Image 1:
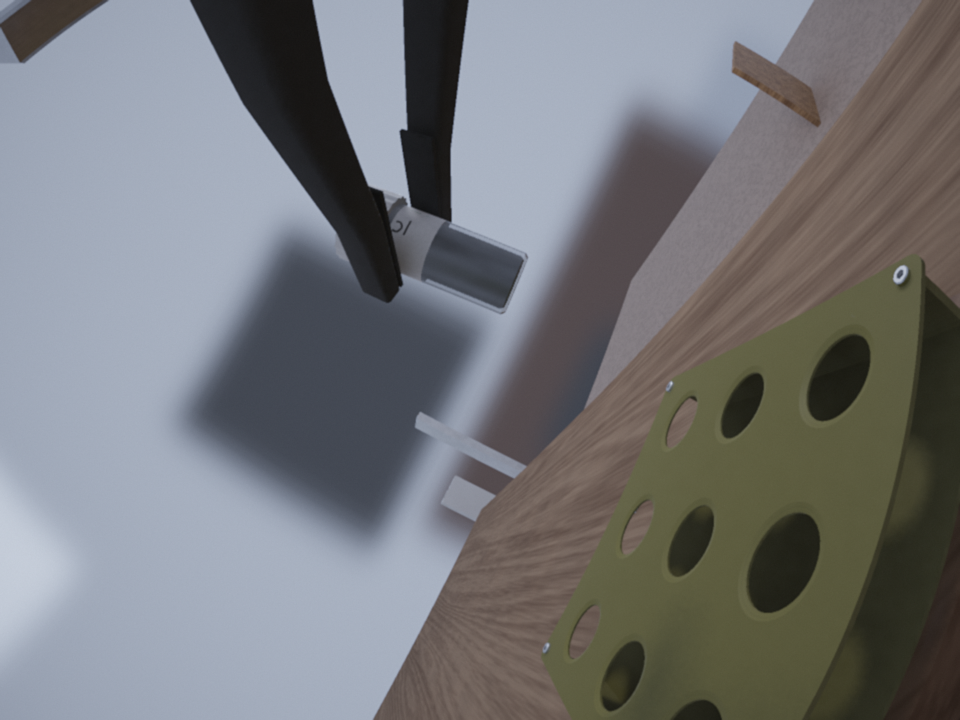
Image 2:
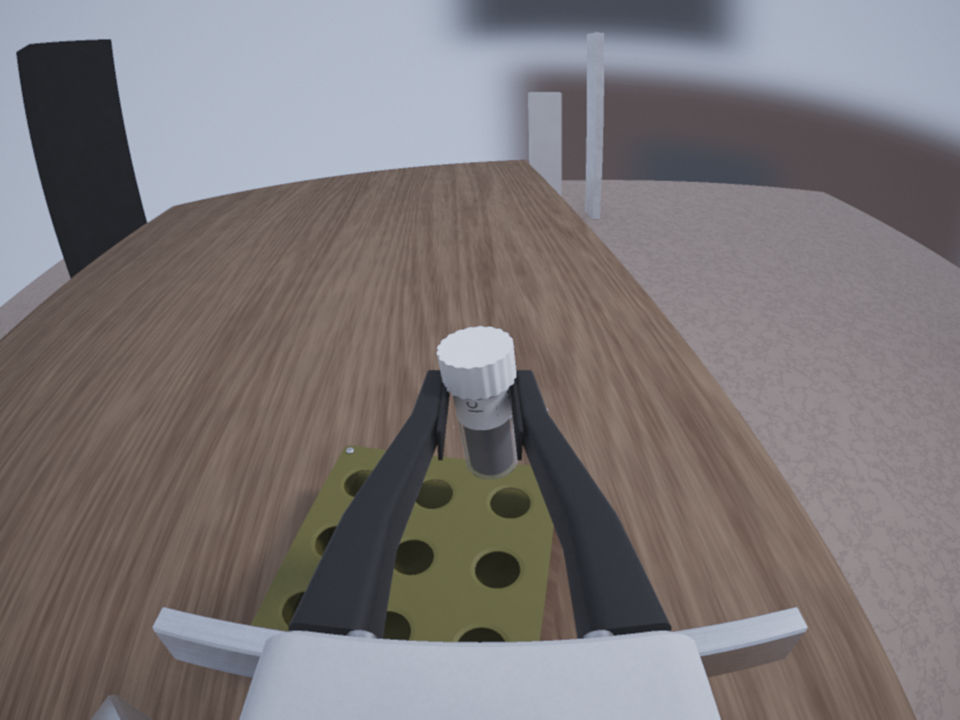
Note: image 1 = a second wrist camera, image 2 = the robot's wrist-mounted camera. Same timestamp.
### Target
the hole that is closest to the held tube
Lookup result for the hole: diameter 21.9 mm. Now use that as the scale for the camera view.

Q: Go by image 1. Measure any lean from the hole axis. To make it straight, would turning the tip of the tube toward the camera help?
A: Yes
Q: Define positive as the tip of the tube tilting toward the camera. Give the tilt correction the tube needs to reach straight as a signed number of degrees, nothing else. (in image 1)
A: 2
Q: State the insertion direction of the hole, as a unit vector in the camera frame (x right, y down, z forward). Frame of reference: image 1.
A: [0.89, 0.45, -0.06]
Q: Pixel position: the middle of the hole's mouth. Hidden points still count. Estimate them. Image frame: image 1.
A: (739, 404)
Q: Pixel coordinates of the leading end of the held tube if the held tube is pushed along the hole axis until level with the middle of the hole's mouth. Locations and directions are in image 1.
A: (740, 404)
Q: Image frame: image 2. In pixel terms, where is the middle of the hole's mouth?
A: (497, 568)
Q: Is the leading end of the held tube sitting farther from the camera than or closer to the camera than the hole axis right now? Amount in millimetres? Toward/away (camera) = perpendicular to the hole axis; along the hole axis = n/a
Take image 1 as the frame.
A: 1 mm closer
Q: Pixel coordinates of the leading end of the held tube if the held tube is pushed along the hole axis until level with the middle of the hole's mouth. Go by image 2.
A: (496, 569)
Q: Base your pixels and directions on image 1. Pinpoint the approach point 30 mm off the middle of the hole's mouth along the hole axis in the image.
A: (657, 358)
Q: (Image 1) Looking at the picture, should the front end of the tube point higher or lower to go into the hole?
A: lower
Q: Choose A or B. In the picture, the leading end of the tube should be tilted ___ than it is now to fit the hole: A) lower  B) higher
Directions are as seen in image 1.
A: A
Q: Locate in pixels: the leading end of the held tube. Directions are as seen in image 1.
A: (516, 285)
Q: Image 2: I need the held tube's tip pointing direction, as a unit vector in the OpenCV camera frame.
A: [0.12, 0.82, 0.55]
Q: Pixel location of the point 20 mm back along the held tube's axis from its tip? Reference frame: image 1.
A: (450, 258)
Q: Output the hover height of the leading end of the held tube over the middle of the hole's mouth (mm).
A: 75
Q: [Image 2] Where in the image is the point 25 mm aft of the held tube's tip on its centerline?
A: (484, 410)
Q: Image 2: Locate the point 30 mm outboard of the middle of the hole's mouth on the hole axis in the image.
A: (496, 532)
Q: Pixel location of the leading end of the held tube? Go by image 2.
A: (492, 462)
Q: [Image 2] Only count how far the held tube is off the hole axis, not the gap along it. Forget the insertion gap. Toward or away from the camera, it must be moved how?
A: Away from the camera
